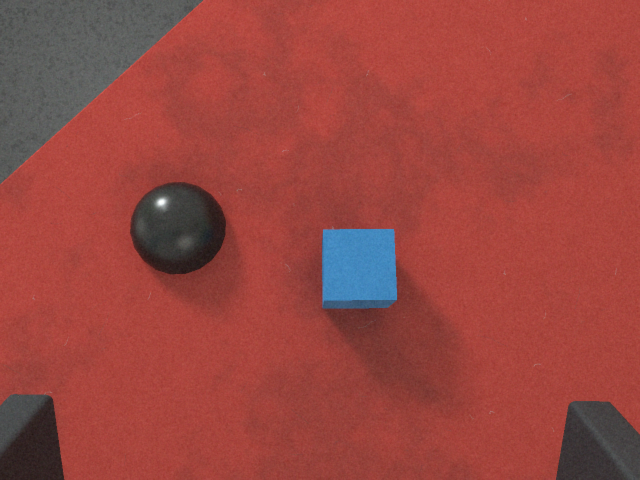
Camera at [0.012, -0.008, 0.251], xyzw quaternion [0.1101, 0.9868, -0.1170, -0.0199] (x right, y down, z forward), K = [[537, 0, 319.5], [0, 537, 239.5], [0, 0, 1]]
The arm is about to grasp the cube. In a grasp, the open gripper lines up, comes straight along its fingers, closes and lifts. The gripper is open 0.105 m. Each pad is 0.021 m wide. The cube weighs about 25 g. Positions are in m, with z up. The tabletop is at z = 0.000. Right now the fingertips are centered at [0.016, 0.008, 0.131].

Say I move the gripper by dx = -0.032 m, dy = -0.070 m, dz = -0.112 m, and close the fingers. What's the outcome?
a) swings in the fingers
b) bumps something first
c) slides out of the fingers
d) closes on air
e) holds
e

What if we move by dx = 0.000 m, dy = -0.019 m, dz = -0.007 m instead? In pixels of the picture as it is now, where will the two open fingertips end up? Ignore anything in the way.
[65, 352] and [519, 358]
